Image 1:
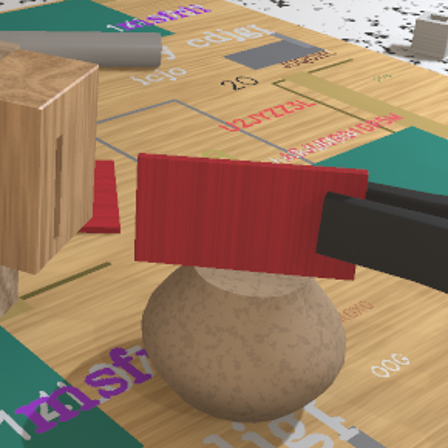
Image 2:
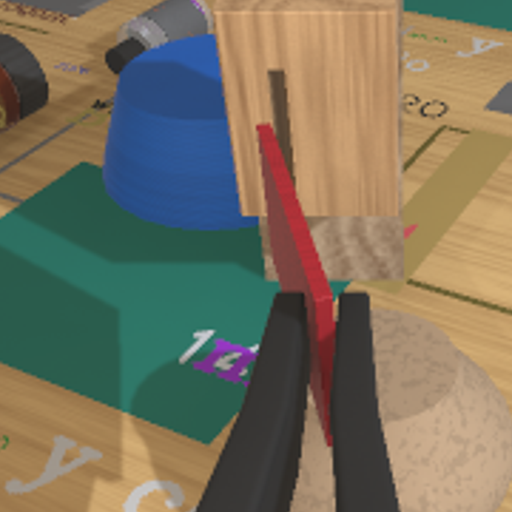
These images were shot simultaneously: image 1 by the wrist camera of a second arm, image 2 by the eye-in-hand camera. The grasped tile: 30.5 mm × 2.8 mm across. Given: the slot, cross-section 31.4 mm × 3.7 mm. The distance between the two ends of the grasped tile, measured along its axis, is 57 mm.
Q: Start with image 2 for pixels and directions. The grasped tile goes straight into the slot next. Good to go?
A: No. Swing the grasped tile's back end 15° left and 6° farther from the camera, pivoting on its leading end. Then slide it straight in.
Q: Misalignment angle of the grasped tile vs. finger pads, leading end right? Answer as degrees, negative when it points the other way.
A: -16
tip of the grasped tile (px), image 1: (136, 207)
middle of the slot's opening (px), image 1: (57, 189)
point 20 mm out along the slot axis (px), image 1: (126, 206)
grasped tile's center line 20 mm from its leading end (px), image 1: (213, 214)
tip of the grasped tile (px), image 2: (271, 193)
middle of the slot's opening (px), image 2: (282, 138)
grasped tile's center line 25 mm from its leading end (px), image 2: (293, 262)
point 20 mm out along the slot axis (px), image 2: (272, 187)
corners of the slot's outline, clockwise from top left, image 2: (266, 69), (284, 69), (297, 199), (281, 199)
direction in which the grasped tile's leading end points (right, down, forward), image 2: [-0.27, -0.62, 0.73]
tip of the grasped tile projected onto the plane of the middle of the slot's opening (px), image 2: (282, 136)
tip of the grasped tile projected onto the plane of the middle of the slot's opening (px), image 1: (57, 188)
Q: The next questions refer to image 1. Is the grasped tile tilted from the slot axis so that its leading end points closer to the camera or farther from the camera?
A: closer
